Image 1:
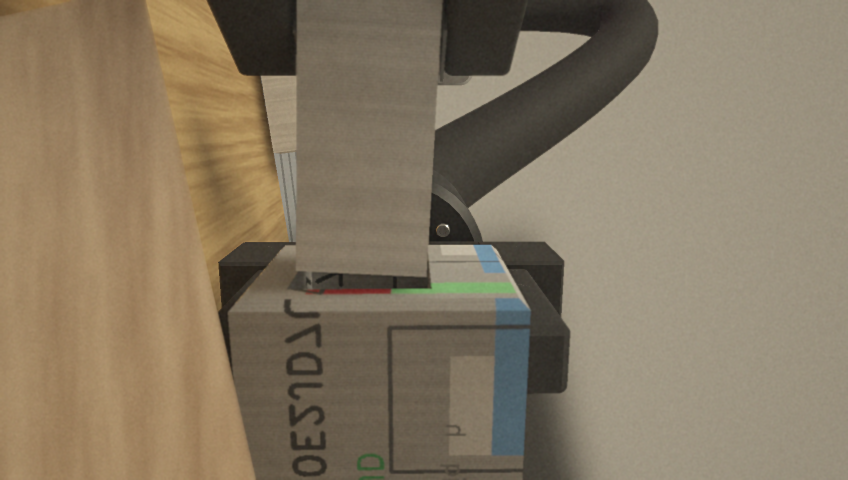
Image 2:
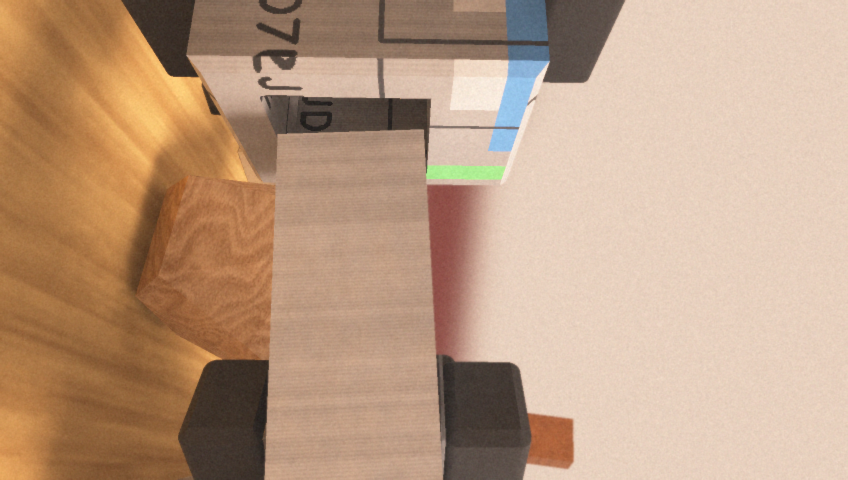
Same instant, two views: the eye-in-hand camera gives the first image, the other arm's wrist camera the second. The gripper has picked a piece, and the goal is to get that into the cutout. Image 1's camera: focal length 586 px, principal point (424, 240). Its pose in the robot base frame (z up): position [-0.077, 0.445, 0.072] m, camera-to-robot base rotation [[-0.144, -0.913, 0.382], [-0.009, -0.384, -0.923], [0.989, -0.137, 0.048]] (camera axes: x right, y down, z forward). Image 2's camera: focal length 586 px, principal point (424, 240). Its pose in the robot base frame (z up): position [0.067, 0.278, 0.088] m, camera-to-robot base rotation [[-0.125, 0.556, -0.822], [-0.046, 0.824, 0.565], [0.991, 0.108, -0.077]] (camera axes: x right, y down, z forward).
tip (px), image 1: (366, 256)
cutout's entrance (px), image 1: (364, 268)
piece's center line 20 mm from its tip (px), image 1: (369, 161)
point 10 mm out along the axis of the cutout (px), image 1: (363, 223)
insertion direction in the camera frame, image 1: [0.00, 0.97, 0.24]
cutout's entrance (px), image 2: (353, 139)
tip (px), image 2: (357, 164)
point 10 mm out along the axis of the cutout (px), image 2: (350, 188)
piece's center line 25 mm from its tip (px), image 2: (358, 292)
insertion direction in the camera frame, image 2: [0.00, -0.94, 0.33]
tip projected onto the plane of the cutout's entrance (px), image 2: (358, 147)
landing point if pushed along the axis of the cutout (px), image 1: (366, 272)

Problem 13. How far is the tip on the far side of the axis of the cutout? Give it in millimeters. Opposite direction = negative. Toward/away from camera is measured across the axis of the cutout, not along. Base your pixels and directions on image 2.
3.1

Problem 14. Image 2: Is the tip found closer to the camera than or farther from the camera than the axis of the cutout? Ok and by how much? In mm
3.1 mm farther

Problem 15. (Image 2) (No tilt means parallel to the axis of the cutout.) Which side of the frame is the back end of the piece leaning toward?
Right

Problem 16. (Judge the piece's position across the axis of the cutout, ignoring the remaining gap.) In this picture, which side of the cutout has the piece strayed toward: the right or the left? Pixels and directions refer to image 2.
It has strayed toward the right.

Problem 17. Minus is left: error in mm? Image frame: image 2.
1.0 mm

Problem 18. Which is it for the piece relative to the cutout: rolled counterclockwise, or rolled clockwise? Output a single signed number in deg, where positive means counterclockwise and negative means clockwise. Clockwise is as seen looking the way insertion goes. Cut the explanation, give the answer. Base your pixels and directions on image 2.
0

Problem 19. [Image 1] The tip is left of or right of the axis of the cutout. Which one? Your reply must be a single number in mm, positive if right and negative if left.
0.3

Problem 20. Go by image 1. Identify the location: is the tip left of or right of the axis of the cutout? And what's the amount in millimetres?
0.3 mm right
